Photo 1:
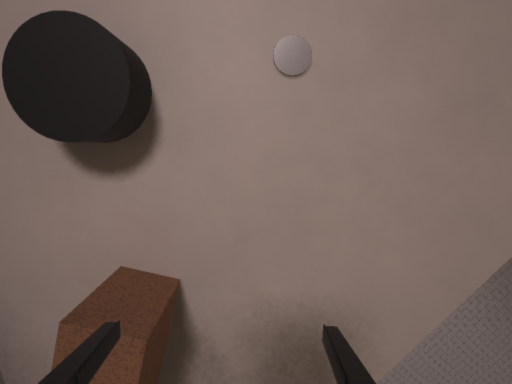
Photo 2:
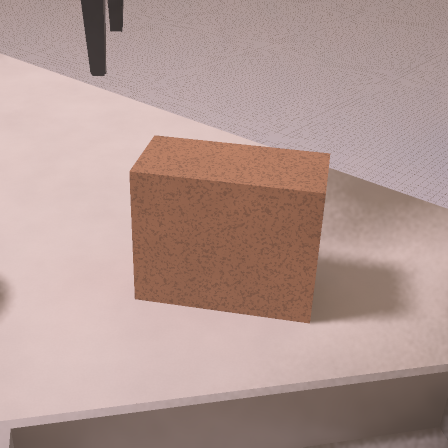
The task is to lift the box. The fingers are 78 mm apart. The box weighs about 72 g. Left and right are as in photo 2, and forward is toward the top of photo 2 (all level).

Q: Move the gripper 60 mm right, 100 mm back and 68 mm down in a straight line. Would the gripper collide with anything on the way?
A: Yes.
